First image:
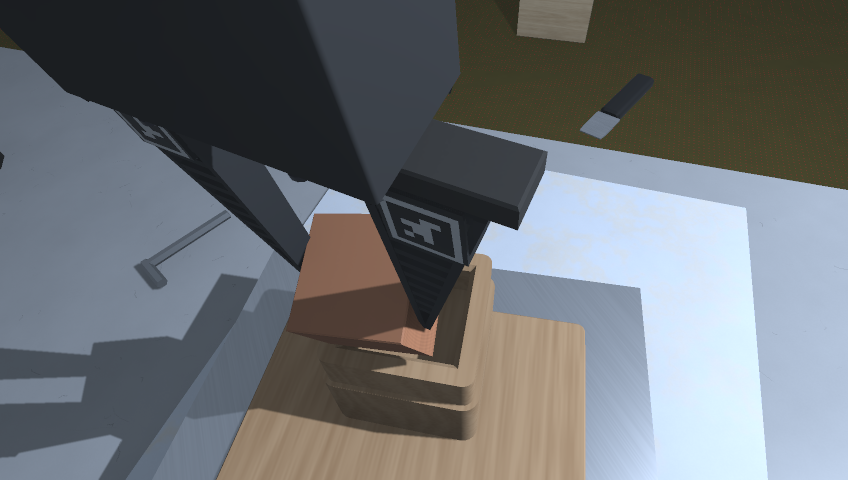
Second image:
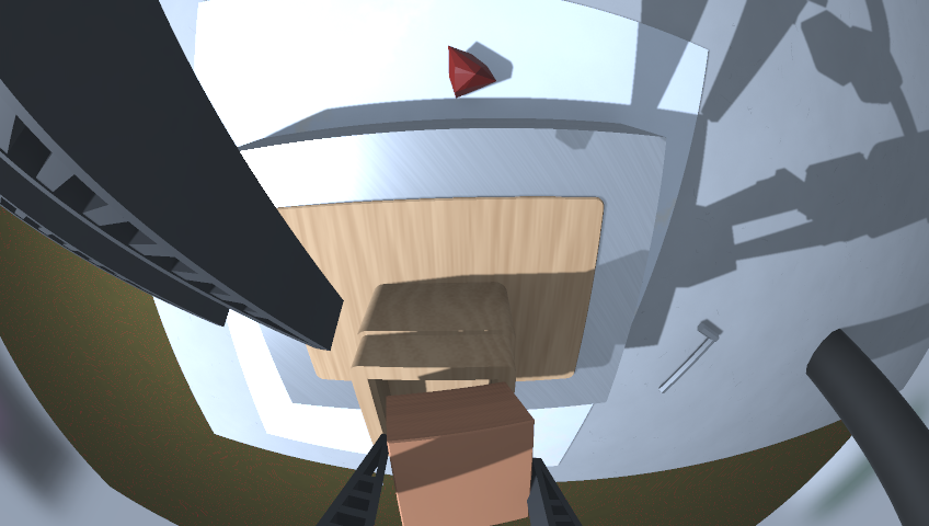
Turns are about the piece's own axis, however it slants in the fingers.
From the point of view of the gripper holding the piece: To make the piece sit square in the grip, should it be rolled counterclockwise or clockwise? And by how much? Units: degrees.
Clockwise, 17°
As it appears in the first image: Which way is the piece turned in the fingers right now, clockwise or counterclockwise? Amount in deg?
Counterclockwise, 17°
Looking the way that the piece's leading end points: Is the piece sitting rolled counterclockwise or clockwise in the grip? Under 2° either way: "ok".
Counterclockwise
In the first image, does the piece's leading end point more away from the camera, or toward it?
Away
